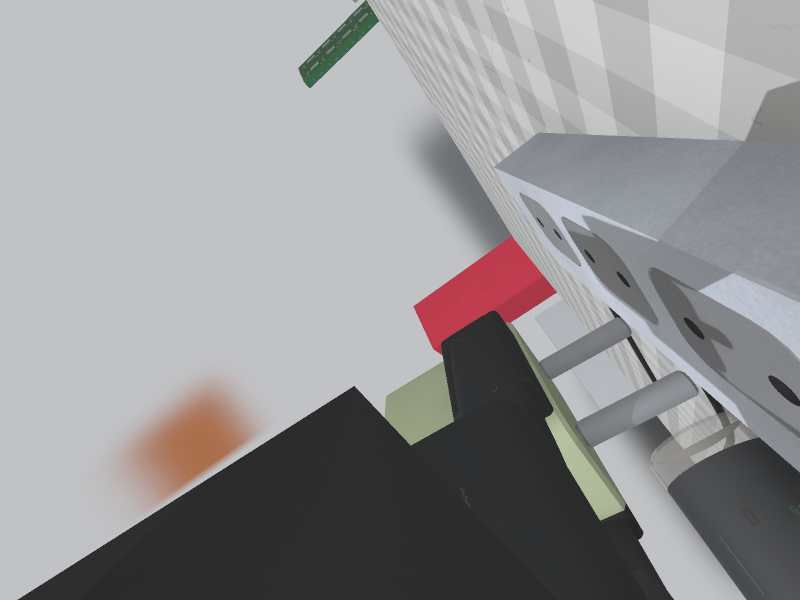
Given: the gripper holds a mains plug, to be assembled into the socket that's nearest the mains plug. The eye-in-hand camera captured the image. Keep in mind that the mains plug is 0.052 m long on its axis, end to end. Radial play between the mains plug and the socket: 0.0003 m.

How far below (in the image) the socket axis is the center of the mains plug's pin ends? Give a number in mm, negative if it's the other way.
-6.6
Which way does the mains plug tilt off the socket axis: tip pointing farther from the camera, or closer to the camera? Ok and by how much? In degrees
farther, 1°
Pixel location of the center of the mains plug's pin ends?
(654, 349)
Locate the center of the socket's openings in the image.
(733, 355)
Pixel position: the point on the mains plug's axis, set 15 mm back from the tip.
(576, 391)
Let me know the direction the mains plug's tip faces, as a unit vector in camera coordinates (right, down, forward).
[0.80, -0.55, -0.24]
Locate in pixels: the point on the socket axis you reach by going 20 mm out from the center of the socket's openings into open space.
(621, 414)
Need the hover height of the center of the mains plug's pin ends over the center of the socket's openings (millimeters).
8.9 mm
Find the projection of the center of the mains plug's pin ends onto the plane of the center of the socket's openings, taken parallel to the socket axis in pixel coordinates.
(703, 321)
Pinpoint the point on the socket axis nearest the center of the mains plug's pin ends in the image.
(681, 382)
